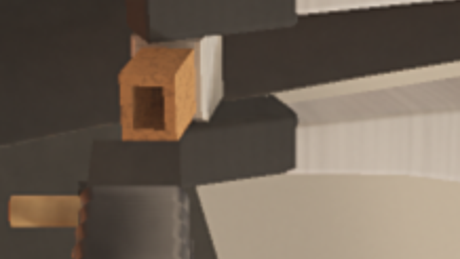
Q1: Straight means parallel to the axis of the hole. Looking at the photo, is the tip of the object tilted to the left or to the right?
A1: To the left.
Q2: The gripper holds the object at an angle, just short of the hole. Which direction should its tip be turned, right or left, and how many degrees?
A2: Right, 12 degrees
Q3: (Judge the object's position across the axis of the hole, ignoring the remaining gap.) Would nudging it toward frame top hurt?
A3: No
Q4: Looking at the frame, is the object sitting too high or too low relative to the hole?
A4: Too low
